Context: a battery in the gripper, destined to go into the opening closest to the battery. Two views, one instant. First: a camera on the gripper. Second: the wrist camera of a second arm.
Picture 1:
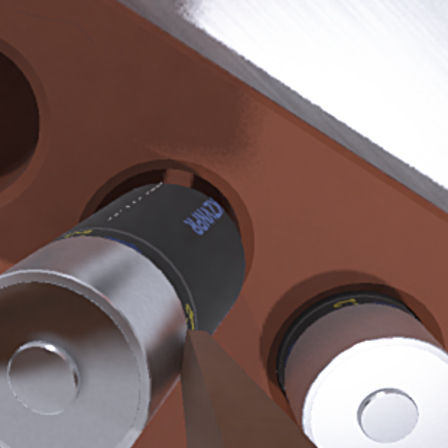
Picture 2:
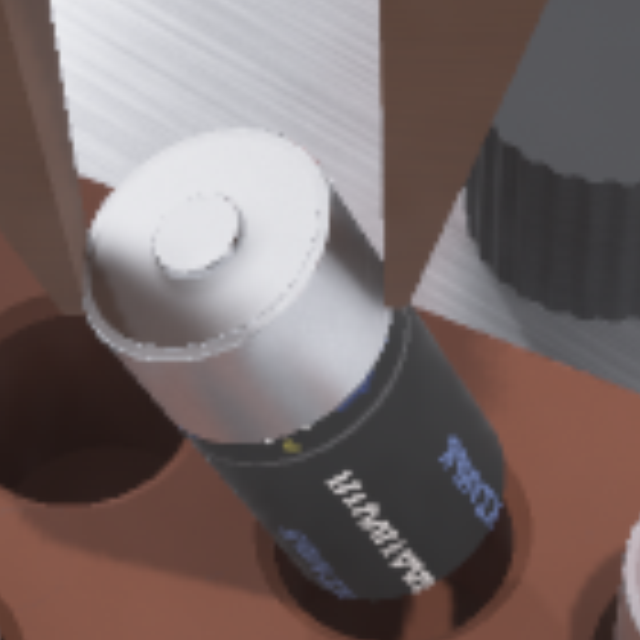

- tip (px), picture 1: (166, 261)
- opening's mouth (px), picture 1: (163, 249)
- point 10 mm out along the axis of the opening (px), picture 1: (167, 266)
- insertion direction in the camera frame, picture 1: [0.08, -0.38, 0.92]
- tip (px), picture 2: (393, 493)
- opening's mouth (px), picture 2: (393, 529)
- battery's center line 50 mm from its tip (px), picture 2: (201, 240)
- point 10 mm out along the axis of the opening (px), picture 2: (392, 480)
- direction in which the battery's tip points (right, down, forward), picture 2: [0.33, 0.49, 0.80]
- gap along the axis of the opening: 7.3 mm
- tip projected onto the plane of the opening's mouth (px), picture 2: (394, 529)
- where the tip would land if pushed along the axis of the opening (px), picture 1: (164, 249)
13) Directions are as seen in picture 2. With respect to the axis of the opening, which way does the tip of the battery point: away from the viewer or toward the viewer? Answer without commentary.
away
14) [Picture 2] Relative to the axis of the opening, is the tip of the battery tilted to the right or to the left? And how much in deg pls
right, 20 deg
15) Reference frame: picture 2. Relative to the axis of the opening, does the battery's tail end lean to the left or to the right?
left
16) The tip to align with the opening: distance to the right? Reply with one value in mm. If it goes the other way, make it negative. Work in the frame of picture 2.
-0.1
